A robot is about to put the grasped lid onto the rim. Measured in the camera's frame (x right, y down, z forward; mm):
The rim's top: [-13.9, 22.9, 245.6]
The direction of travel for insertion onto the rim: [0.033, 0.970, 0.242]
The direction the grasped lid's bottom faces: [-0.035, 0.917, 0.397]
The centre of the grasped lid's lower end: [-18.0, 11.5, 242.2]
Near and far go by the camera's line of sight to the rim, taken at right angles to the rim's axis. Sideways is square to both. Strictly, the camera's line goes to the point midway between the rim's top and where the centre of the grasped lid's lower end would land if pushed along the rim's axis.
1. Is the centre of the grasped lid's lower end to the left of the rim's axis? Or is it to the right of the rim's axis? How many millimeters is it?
3.8 mm left
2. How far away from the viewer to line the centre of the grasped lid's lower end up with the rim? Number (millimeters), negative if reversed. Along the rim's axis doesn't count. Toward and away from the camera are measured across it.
0.2
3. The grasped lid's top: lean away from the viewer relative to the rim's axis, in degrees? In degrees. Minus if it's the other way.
-10
